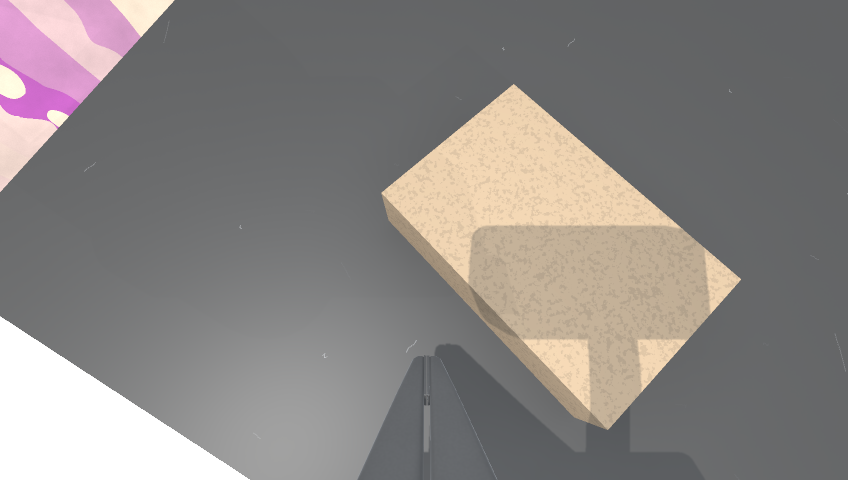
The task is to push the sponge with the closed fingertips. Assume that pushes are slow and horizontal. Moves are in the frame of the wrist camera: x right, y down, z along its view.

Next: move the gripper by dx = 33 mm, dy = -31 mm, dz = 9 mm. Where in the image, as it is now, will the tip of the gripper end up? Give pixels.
(518, 265)

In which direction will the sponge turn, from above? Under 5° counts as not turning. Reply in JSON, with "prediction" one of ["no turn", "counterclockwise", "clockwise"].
{"prediction": "no turn"}

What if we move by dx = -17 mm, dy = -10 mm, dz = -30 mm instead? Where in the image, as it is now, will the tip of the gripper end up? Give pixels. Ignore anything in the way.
(362, 354)
